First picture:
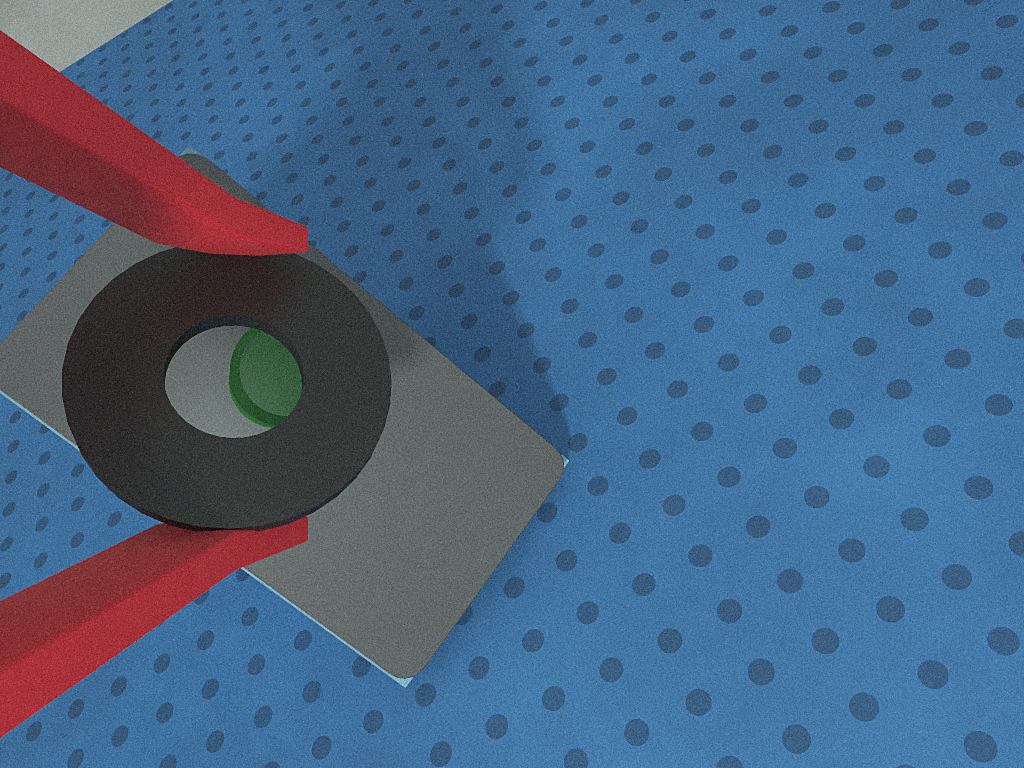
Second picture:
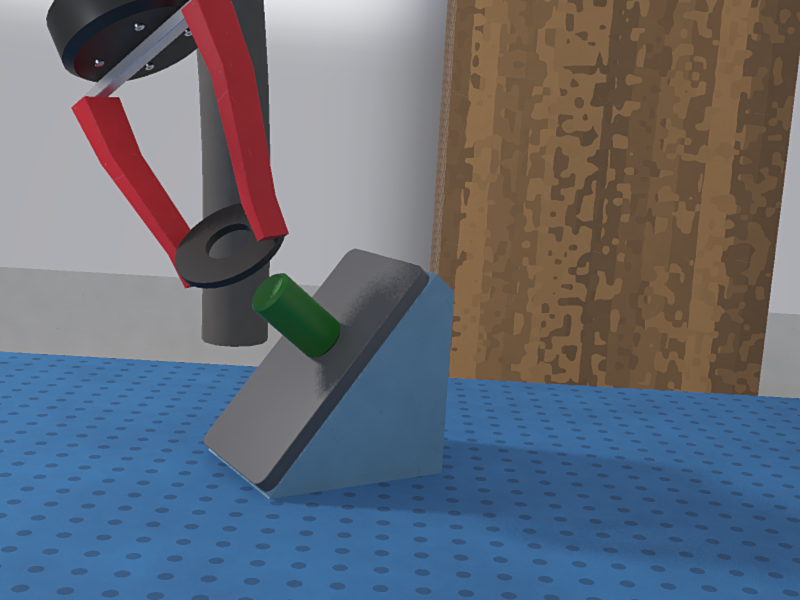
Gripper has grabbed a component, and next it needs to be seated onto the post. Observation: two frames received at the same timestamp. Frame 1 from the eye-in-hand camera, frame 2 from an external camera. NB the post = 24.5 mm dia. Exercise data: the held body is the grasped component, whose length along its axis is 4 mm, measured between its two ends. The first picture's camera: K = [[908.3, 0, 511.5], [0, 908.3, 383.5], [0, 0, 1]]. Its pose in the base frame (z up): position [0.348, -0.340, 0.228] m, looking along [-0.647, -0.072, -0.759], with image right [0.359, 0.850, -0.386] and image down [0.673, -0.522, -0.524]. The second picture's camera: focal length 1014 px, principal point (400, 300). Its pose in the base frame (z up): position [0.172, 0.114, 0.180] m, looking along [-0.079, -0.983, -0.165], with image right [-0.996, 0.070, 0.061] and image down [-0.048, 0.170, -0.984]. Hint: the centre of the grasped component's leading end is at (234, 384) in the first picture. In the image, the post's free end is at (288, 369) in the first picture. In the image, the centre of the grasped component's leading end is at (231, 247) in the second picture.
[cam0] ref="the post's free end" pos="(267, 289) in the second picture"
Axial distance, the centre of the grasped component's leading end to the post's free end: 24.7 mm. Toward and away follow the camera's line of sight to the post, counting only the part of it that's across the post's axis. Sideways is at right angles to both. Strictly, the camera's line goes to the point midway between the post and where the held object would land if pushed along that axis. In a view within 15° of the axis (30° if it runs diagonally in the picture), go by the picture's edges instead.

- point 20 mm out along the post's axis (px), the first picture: (294, 362)
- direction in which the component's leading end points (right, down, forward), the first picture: [-0.28, 0.40, 0.87]
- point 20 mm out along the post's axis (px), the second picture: (239, 265)
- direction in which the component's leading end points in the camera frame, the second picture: [0.31, 0.68, 0.66]
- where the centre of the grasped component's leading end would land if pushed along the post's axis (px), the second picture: (265, 277)
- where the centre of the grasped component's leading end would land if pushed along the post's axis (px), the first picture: (233, 391)
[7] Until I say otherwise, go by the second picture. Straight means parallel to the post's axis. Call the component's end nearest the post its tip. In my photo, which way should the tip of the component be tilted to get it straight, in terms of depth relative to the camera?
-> Toward the camera
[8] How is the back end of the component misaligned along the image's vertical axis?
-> Tilted up
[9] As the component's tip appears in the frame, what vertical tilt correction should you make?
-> Tip tilted up
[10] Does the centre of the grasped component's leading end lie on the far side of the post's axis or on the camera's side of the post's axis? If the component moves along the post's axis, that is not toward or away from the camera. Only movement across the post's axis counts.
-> far side
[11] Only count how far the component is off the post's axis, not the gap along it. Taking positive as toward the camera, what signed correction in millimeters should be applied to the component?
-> +11.7 mm
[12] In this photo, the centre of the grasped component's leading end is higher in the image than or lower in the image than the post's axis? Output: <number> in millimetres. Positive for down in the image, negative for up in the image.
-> -4.2
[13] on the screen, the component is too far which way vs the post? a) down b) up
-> b
